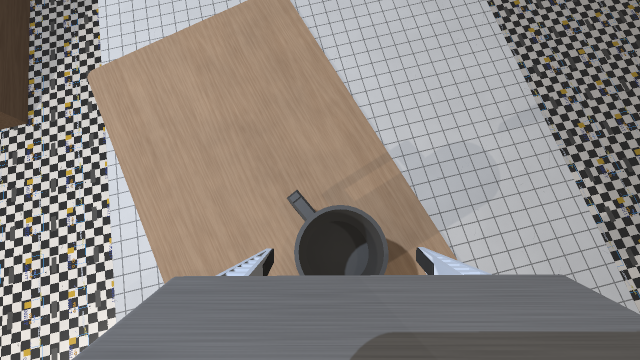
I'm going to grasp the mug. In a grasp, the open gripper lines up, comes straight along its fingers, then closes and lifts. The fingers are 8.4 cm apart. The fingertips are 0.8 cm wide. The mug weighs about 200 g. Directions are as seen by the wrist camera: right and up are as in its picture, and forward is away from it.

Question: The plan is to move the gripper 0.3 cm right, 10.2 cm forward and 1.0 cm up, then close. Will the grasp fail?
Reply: No.

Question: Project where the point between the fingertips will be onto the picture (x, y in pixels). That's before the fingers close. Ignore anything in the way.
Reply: (338, 215)

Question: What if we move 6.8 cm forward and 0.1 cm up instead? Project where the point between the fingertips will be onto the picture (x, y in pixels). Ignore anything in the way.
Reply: (337, 231)

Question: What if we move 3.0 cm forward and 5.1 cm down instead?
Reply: (340, 315)

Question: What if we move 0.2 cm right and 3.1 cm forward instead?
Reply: (343, 243)

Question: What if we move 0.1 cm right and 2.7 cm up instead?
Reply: (346, 209)

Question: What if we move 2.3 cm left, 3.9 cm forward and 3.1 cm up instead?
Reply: (309, 198)

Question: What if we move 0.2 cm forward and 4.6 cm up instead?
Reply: (344, 176)

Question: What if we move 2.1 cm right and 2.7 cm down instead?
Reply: (380, 299)

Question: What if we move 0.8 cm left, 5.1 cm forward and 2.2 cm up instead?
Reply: (328, 208)
